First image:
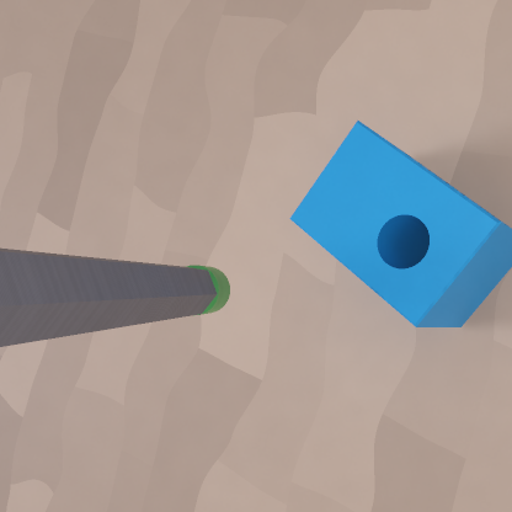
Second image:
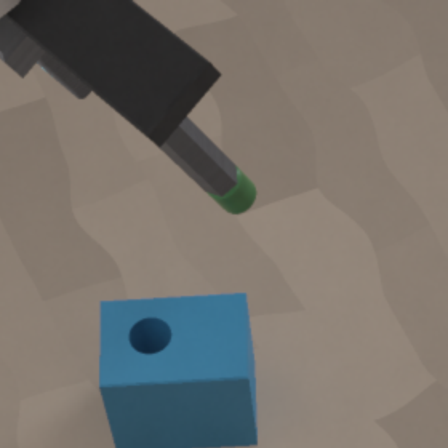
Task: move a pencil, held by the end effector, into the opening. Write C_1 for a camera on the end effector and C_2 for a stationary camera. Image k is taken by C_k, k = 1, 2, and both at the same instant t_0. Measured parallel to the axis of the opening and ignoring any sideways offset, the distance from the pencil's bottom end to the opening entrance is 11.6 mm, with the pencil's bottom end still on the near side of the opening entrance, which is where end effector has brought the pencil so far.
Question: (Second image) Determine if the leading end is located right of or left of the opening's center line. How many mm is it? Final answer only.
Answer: 27.7 mm right

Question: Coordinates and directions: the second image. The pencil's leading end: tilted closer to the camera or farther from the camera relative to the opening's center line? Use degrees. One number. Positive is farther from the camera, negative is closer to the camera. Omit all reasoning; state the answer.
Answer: 9

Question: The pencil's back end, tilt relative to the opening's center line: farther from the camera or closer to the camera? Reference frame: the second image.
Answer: closer

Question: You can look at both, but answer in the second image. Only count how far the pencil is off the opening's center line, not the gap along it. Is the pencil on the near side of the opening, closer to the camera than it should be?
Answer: No

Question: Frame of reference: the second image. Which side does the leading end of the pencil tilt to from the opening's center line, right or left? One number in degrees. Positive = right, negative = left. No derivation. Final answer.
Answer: 20

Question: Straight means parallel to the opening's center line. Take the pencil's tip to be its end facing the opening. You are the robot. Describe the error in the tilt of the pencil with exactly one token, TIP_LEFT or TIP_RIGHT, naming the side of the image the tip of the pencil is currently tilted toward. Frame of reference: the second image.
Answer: TIP_RIGHT
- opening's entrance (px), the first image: (402, 241)
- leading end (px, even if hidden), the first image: (208, 289)
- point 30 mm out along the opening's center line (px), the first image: (339, 220)
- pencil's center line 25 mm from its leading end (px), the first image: (172, 290)
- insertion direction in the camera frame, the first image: [0.52, 0.04, 0.85]
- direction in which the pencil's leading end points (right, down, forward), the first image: [0.17, -0.01, 0.99]
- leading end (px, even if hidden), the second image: (239, 197)
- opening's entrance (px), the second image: (150, 335)
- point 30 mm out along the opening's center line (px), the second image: (136, 268)
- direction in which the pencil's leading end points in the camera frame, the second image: [0.38, 0.24, 0.89]
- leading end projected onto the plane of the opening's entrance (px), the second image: (243, 224)
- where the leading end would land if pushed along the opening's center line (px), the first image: (238, 292)

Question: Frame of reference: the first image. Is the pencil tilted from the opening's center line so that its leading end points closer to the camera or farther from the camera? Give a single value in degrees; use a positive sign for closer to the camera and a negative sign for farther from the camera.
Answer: -22

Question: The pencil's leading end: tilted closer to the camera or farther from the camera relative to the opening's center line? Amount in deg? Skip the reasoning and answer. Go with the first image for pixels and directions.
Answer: 22° farther
